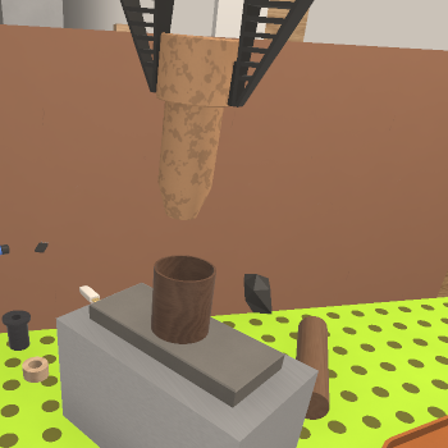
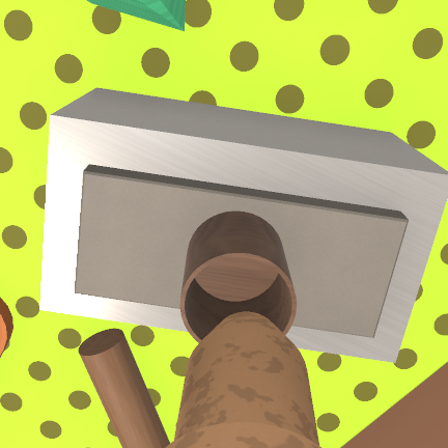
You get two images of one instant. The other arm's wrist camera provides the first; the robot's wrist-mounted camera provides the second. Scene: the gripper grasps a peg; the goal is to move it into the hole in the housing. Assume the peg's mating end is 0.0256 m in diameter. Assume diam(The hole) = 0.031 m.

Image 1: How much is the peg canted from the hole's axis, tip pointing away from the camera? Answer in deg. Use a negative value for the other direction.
1
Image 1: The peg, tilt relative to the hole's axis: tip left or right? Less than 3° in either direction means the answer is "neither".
neither
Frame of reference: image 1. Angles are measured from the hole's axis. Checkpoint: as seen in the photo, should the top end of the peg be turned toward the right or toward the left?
left
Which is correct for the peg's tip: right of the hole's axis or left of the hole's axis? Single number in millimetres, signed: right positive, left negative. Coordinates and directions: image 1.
-4.4
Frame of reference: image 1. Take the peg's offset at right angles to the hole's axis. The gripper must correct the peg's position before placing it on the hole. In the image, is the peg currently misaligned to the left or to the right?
To the left
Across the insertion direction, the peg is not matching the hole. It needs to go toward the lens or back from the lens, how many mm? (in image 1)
Back from the lens, 5.4 mm.
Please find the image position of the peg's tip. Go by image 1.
(181, 214)
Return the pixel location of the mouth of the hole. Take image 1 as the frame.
(185, 267)
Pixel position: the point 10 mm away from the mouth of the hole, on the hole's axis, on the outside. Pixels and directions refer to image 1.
(186, 250)
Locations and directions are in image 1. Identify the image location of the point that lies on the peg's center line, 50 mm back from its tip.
(194, 104)
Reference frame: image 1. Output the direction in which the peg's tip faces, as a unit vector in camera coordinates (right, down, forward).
[-0.08, 0.85, 0.52]
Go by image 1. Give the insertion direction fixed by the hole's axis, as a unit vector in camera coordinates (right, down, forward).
[-0.05, 0.86, 0.50]
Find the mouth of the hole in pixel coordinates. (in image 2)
(238, 306)
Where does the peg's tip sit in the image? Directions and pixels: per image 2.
(246, 340)
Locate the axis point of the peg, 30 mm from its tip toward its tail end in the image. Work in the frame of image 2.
(246, 421)
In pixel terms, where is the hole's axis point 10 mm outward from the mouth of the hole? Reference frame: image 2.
(239, 323)
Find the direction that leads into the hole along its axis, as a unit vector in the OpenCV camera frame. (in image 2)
[0.05, -0.37, 0.93]
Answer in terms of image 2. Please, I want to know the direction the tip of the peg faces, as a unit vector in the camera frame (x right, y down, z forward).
[0.09, -0.37, 0.92]
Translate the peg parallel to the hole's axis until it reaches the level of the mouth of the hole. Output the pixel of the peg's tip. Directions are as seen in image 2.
(242, 285)
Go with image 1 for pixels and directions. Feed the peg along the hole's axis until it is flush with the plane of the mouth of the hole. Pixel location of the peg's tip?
(176, 271)
